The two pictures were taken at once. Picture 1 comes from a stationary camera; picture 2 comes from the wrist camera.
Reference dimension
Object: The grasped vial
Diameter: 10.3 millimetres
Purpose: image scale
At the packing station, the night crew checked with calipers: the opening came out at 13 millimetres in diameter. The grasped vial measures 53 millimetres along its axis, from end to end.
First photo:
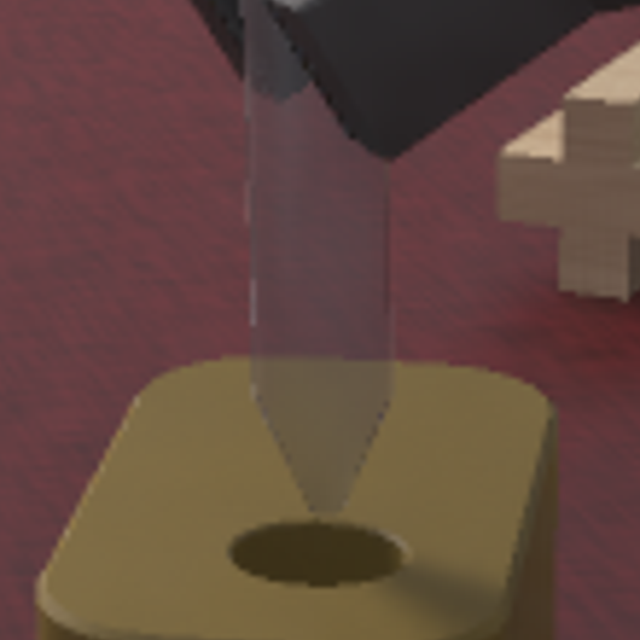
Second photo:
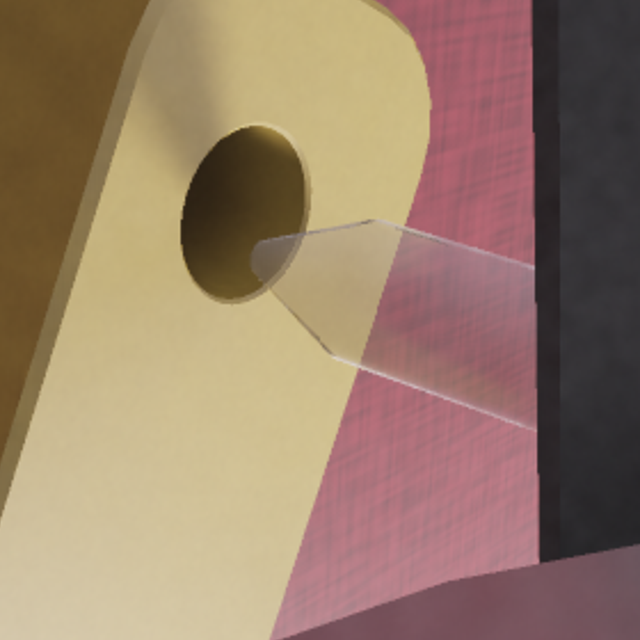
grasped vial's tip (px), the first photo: [325, 508]
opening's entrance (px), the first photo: [318, 552]
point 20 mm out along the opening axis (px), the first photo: [318, 299]
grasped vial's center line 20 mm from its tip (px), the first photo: [319, 257]
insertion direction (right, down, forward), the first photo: [0.05, 0.95, 0.30]
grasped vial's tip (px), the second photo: [262, 257]
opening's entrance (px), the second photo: [249, 214]
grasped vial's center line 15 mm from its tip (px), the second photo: [429, 313]
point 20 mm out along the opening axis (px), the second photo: [469, 289]
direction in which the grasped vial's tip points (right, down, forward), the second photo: [-0.85, -0.31, 0.43]
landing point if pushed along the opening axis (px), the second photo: [236, 248]
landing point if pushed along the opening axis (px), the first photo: [325, 539]
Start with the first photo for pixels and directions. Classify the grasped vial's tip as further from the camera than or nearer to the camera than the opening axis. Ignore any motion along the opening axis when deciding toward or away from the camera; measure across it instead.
further
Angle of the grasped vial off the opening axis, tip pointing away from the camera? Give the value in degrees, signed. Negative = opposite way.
1
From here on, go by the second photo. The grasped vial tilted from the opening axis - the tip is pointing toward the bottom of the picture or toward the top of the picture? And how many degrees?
down, 1°
